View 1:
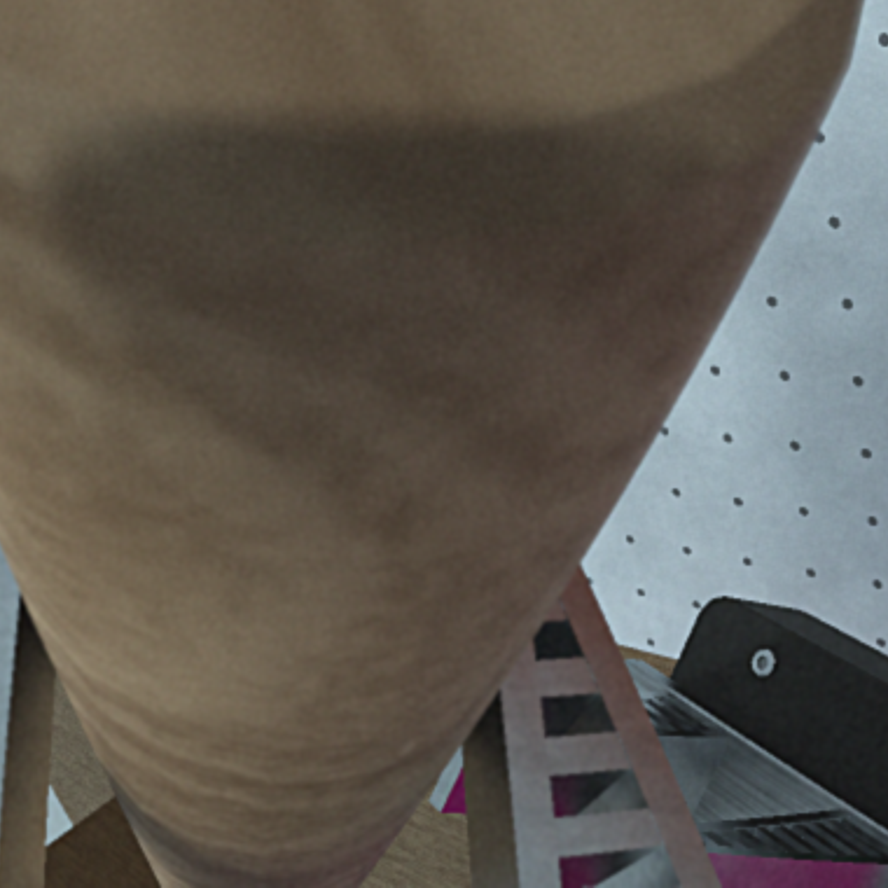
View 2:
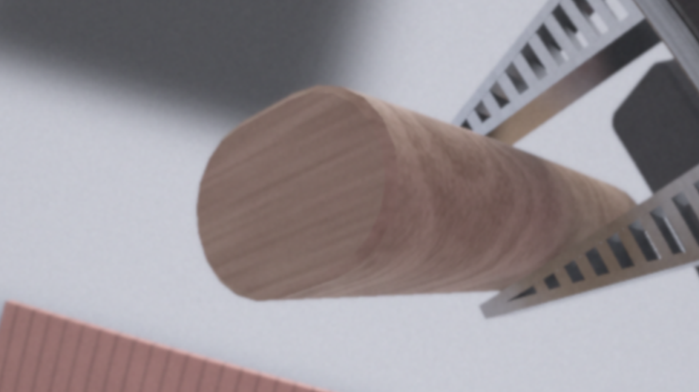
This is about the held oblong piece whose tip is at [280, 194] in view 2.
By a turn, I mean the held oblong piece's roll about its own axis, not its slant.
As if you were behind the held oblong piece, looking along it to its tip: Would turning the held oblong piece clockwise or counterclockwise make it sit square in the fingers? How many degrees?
15 degrees clockwise
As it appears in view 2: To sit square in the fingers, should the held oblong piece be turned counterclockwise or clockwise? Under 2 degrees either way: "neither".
Counterclockwise
